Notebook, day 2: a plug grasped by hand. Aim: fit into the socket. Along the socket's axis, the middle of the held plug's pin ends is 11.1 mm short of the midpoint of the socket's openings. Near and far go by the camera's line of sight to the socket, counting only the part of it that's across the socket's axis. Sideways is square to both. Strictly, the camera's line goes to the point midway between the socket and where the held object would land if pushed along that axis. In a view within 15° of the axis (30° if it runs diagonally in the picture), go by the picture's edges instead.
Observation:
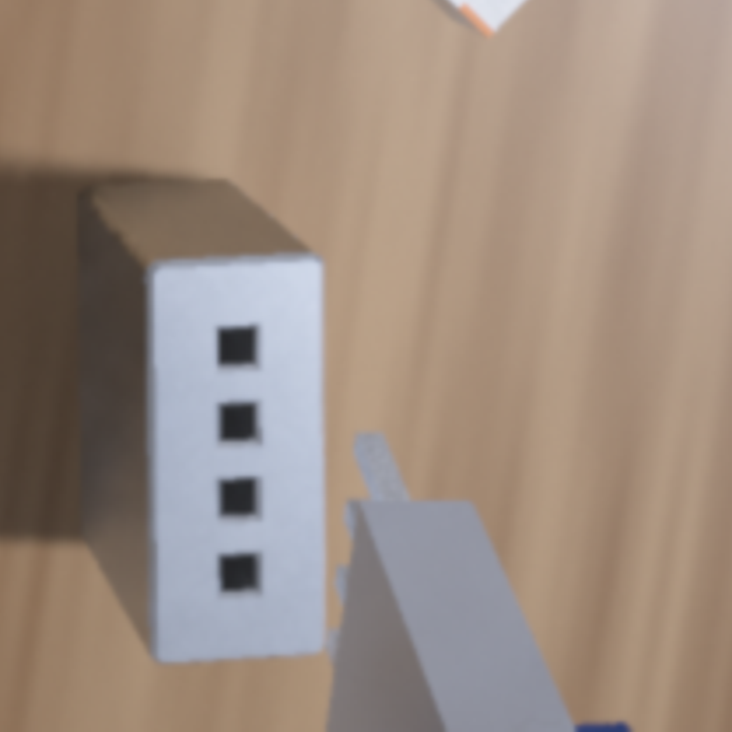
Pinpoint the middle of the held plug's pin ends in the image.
[353, 542]
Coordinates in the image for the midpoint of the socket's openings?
[239, 462]
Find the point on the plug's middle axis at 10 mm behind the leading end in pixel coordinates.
[405, 684]
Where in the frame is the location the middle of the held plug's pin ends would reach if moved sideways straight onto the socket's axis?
[307, 547]
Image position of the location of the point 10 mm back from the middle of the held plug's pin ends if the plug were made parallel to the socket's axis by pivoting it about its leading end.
[431, 633]
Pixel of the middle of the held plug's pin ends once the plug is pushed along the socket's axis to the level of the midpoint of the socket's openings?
[281, 458]
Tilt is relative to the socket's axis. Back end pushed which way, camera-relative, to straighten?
Toward the camera.
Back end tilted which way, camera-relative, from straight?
Away from the camera.
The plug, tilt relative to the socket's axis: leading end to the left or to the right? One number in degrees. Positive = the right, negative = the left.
+17
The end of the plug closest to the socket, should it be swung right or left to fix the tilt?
It should be swung left.
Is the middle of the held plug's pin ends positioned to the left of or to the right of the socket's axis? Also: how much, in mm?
Right, 2 mm
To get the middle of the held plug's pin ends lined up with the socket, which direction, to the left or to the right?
Left
